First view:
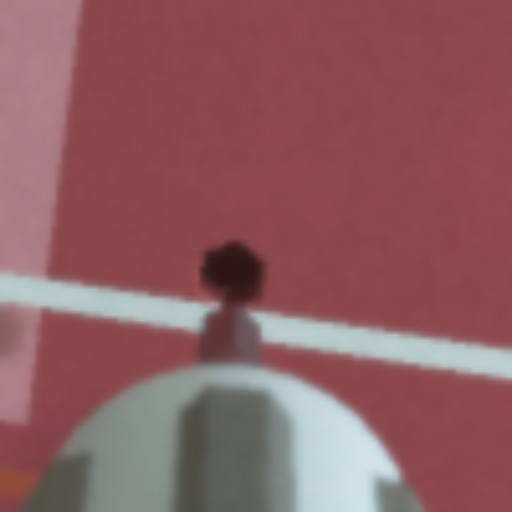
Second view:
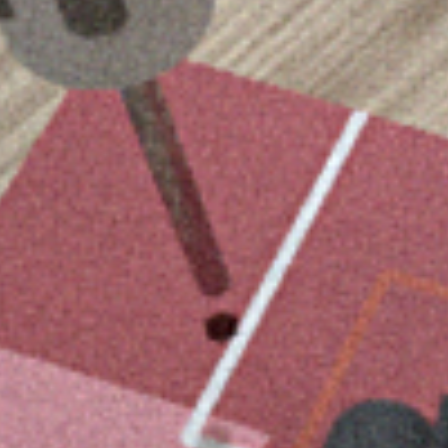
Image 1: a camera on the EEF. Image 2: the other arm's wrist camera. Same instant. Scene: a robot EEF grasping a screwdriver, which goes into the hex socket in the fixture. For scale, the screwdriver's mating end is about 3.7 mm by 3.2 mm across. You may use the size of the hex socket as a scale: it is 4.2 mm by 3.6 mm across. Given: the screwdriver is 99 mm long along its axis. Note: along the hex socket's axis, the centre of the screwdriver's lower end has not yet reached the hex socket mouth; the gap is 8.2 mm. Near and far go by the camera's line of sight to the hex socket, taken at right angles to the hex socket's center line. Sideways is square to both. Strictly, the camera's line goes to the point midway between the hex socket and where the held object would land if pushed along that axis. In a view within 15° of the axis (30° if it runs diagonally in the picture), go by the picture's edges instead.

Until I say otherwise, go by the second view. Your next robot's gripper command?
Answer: Turn the screwdriver 3° anticlockwise, as seen from its rear end. Shift the screwdriver 0.8 mm to the left and 0.7 mm away from the viewer. Then slide it straight in.
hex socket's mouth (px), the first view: (230, 276)
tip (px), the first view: (228, 333)
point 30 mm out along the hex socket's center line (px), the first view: (232, 430)
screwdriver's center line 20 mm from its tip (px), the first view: (226, 431)
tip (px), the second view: (215, 285)
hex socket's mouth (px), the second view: (221, 327)
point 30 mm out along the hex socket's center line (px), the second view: (158, 148)
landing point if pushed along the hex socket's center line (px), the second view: (230, 329)
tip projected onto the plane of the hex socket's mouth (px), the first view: (228, 294)
